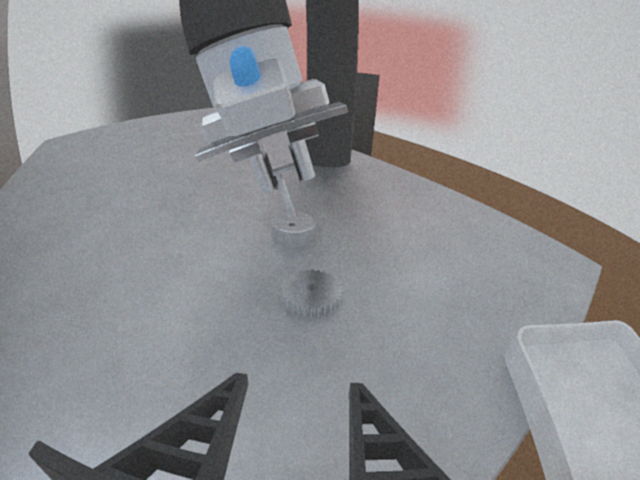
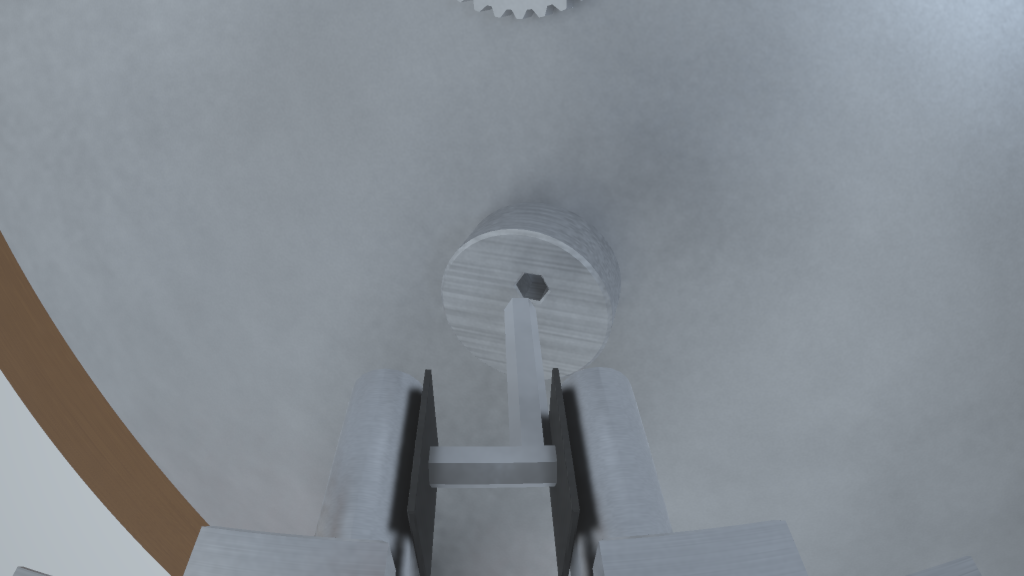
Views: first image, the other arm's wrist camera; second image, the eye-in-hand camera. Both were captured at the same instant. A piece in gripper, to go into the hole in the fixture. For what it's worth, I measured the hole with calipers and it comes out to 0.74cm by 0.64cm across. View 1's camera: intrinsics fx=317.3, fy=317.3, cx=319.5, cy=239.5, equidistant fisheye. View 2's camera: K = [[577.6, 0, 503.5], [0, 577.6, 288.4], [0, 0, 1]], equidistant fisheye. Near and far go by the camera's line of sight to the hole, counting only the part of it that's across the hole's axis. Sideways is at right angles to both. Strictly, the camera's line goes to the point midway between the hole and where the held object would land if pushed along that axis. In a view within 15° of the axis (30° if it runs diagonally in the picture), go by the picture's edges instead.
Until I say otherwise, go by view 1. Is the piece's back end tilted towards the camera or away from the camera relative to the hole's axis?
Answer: towards
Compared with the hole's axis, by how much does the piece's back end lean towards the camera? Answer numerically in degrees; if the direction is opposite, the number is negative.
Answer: 3
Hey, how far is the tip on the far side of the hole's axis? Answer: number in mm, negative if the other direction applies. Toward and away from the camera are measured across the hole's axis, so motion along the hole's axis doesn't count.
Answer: 1.0
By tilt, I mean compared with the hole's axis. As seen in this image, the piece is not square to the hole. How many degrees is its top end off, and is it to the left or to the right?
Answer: 18 degrees, to the left
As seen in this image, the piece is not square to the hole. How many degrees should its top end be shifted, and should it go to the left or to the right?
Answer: 18 degrees, to the right
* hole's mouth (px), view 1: [291, 224]
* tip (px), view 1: [292, 216]
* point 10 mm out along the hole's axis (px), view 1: [292, 214]
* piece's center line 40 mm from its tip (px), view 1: [278, 175]
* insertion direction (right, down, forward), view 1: [-0.06, 0.86, 0.51]
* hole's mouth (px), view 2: [531, 288]
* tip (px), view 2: [519, 308]
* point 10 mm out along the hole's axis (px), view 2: [519, 312]
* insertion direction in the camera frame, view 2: [0.30, -0.50, 0.81]
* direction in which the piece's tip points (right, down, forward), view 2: [-0.02, -0.52, 0.86]
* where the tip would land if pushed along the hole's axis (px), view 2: [528, 291]
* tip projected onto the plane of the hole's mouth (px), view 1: [292, 223]
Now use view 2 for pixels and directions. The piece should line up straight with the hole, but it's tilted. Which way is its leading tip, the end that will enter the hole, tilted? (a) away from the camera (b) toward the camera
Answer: a
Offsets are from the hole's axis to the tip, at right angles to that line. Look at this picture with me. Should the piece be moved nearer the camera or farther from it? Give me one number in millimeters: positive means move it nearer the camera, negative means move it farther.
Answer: +1.2 mm
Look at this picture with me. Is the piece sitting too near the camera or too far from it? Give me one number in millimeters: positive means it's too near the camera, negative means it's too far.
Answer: -1.2 mm
